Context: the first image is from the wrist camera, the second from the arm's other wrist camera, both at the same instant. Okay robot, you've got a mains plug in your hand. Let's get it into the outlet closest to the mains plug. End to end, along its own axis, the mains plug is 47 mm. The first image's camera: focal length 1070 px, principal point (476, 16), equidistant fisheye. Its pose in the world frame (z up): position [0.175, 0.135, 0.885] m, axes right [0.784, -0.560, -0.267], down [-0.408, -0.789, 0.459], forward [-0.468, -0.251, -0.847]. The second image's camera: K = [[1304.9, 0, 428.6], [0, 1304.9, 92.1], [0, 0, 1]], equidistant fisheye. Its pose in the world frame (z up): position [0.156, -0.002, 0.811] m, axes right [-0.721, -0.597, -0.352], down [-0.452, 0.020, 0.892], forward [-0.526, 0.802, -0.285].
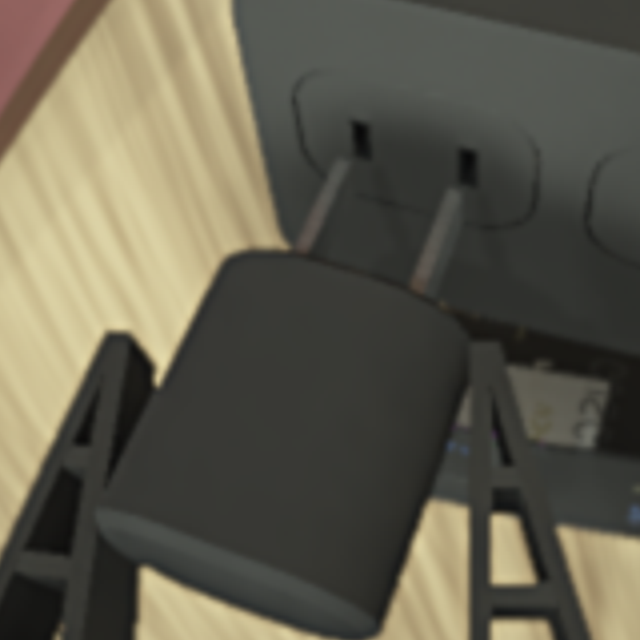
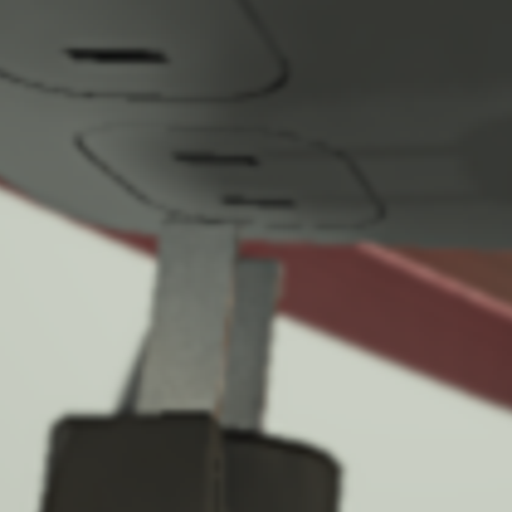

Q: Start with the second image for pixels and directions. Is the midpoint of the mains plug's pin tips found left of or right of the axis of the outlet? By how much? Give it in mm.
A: 0 mm

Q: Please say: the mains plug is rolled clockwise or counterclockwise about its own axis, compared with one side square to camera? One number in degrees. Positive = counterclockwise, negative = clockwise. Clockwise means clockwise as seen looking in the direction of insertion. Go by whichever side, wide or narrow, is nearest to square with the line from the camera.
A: 19

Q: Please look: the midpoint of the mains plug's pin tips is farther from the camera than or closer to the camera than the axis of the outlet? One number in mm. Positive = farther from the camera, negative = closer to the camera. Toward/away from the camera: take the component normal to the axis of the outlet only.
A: 0

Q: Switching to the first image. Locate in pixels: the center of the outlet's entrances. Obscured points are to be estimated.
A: (414, 154)

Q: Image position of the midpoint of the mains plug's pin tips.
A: (401, 189)

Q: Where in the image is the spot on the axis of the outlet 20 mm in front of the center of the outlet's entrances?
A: (352, 302)

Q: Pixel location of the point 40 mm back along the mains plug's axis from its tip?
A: (260, 522)

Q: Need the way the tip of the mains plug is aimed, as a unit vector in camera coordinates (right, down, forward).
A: [0.29, -0.68, 0.68]

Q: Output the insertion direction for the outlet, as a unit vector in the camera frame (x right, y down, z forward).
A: [0.28, -0.68, 0.68]

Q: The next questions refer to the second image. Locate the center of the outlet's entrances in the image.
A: (237, 182)

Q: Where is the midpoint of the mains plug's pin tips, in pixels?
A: (225, 240)

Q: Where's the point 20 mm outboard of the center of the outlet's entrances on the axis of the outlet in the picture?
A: (208, 416)

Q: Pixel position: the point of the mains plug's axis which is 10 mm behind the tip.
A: (211, 357)

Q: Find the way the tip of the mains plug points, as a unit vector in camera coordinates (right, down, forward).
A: [0.08, -0.94, 0.34]

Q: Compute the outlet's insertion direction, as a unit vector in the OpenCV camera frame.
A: [0.08, -0.94, 0.34]

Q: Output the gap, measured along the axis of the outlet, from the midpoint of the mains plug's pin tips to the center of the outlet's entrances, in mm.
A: 5 mm

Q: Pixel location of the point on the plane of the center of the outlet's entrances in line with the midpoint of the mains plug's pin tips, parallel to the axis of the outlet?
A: (233, 181)

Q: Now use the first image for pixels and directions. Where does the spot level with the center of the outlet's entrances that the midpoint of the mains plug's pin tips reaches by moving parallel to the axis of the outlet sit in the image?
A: (415, 153)
